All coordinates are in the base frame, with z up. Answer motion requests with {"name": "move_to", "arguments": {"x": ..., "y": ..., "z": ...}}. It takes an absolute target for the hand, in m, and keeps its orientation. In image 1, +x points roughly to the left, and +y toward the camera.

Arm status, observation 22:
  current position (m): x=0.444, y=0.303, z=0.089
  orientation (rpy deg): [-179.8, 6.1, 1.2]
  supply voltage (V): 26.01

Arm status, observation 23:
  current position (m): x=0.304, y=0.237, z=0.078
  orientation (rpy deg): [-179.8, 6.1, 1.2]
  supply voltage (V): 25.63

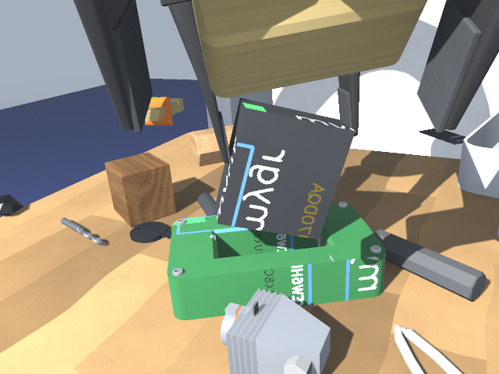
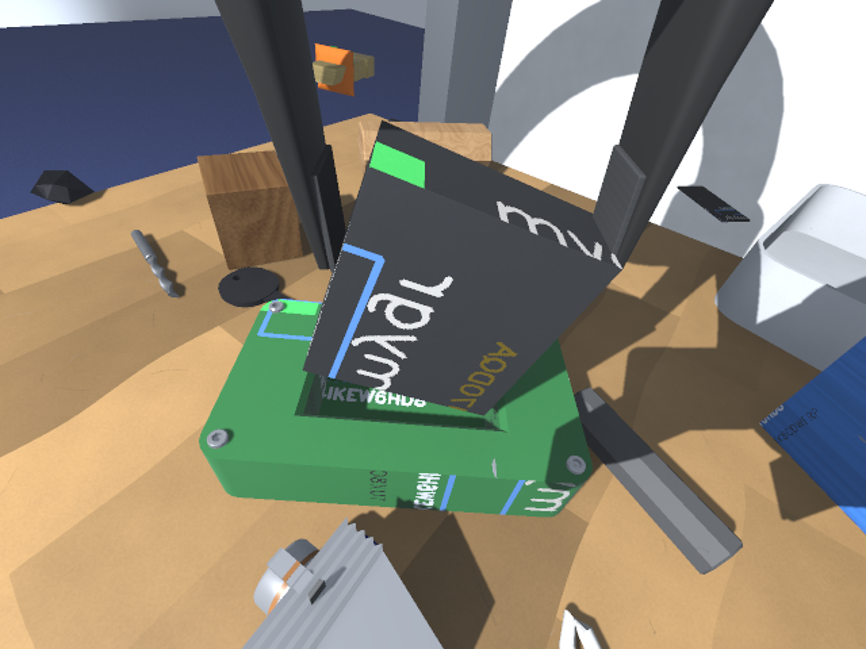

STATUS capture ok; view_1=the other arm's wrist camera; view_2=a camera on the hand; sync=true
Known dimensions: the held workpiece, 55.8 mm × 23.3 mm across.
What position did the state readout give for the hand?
x=0.304, y=0.237, z=0.078
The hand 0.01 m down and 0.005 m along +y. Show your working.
Now at x=0.304, y=0.237, z=0.078
Move by x=0.000, y=0.005, z=-0.010
x: 0.304 + 0.000 = 0.304
y: 0.237 + 0.005 = 0.242
z: 0.078 - 0.010 = 0.068
Final answer: {"name": "move_to", "arguments": {"x": 0.304, "y": 0.242, "z": 0.068}}
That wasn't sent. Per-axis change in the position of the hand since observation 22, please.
x=-0.140, y=-0.066, z=-0.011
